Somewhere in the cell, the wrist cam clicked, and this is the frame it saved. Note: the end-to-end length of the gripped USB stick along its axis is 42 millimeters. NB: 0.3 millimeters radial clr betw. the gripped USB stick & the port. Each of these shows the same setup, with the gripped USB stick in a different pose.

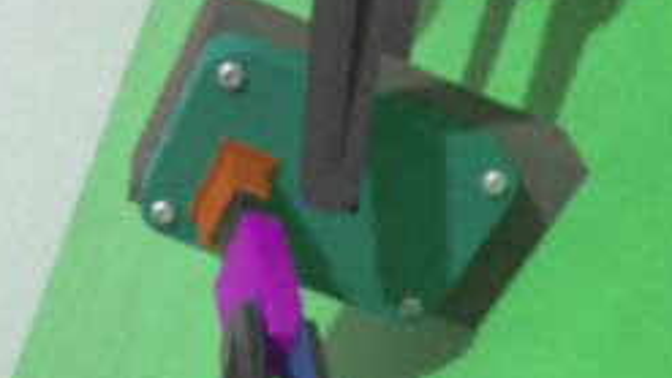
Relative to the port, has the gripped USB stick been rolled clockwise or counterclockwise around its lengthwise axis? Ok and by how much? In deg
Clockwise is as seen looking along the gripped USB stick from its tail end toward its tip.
counterclockwise, 4 degrees
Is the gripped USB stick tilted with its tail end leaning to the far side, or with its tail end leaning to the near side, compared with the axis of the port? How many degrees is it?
far side, 3 degrees
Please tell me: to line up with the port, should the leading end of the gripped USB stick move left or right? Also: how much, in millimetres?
left, 0.8 mm
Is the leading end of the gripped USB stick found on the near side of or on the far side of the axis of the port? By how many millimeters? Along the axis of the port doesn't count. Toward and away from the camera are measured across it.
near side, 1.5 mm
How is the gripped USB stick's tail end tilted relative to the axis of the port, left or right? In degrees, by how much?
right, 5 degrees
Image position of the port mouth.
(233, 221)
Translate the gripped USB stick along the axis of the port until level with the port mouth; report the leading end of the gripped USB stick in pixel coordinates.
(237, 214)

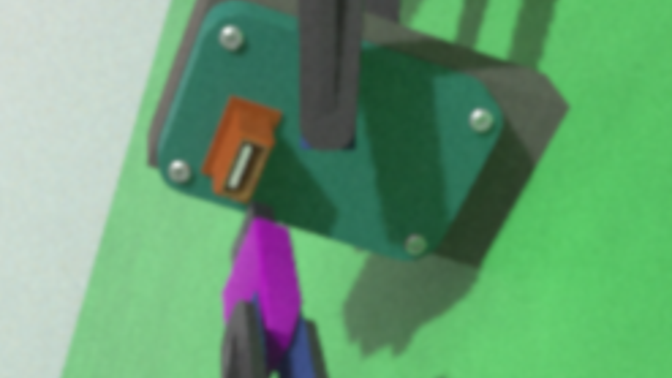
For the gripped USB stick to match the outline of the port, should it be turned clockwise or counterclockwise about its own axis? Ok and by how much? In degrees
0 degrees
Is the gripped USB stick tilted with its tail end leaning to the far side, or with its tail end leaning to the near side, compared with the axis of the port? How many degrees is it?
0 degrees
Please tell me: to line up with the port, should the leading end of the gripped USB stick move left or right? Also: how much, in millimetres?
0.0 mm
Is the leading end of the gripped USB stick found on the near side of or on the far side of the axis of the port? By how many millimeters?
0.0 mm
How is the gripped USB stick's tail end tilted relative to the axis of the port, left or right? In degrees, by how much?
0 degrees
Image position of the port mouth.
(243, 169)
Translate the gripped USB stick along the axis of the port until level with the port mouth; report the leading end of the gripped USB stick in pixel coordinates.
(243, 169)

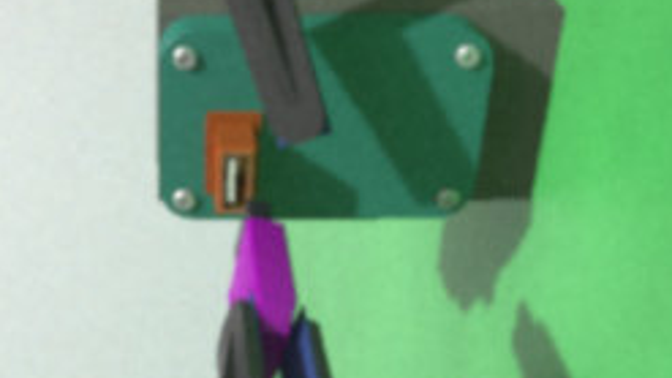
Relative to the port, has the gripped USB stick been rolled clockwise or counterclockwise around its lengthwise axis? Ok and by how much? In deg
clockwise, 11 degrees
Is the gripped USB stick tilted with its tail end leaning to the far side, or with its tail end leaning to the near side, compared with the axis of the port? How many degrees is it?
far side, 1 degree
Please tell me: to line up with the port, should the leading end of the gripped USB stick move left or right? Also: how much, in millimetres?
left, 2.1 mm
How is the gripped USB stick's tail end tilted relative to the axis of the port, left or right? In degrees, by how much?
0 degrees
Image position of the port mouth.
(235, 182)
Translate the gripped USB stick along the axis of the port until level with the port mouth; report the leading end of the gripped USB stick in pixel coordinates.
(245, 181)

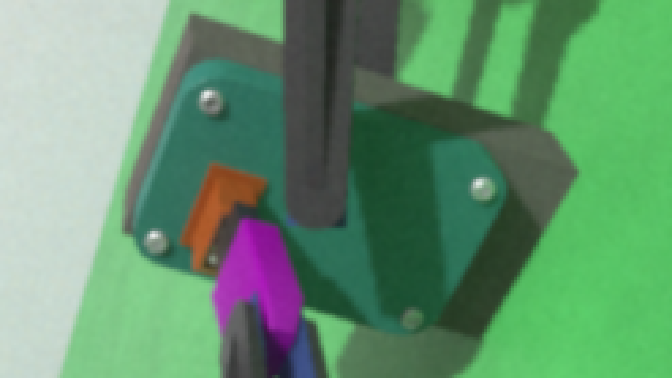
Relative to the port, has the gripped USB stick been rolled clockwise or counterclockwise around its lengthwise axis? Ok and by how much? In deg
0 degrees
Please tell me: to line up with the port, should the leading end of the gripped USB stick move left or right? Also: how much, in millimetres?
left, 2.1 mm
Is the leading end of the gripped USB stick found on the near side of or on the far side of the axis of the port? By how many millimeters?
near side, 3.5 mm
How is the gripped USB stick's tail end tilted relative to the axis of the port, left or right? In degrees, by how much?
right, 5 degrees
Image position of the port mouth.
(225, 245)
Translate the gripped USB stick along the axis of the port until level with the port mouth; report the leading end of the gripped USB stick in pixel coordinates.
(234, 228)

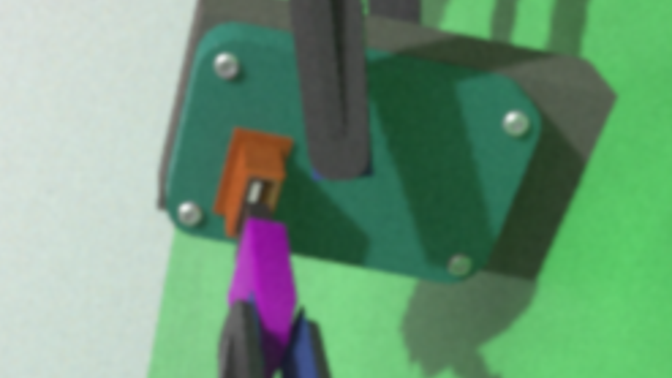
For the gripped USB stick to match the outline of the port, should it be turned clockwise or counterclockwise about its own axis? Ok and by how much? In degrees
0 degrees
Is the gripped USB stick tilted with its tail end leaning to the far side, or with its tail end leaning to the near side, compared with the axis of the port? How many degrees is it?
0 degrees
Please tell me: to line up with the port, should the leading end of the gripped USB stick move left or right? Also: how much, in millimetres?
right, 1.0 mm
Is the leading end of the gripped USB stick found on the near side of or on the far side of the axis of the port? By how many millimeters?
far side, 3.2 mm
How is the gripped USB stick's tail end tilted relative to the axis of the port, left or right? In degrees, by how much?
right, 1 degree
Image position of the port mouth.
(255, 207)
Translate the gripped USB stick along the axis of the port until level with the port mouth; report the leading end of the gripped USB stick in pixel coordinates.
(251, 223)

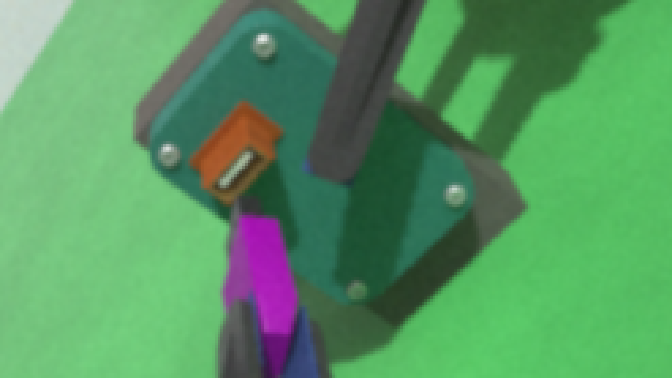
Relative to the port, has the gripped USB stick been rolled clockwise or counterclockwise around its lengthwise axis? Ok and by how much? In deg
counterclockwise, 28 degrees
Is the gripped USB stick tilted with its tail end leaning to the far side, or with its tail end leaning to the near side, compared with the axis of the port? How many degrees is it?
far side, 3 degrees
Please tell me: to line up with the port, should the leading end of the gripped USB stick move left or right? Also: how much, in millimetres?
right, 0.5 mm
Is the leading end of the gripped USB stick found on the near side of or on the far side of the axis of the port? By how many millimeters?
near side, 4.5 mm
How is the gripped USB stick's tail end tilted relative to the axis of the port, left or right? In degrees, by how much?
right, 3 degrees
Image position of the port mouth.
(238, 173)
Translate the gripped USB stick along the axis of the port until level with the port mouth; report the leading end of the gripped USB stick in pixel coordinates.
(234, 154)

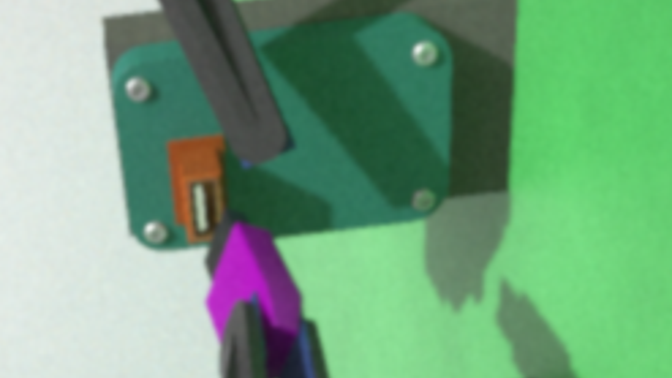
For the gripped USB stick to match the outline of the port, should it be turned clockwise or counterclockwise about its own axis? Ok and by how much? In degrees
counterclockwise, 25 degrees
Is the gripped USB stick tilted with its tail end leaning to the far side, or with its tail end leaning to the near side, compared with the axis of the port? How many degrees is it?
0 degrees
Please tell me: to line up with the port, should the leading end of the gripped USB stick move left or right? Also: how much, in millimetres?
left, 2.5 mm
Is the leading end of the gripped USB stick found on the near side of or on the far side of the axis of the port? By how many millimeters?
far side, 0.8 mm
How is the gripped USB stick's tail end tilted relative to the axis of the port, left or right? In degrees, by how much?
right, 5 degrees
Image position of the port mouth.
(204, 209)
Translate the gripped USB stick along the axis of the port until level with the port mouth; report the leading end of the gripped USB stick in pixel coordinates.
(217, 210)

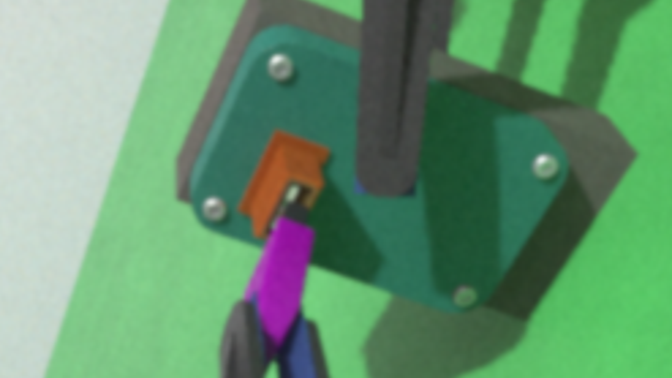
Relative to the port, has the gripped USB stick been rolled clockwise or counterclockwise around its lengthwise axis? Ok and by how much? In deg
counterclockwise, 2 degrees
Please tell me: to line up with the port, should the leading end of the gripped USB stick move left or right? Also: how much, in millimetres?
right, 0.8 mm
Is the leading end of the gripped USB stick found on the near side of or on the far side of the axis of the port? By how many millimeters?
far side, 1.6 mm
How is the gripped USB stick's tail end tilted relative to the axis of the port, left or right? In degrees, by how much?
left, 11 degrees
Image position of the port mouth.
(288, 212)
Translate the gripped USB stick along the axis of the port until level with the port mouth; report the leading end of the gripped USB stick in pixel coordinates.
(285, 219)
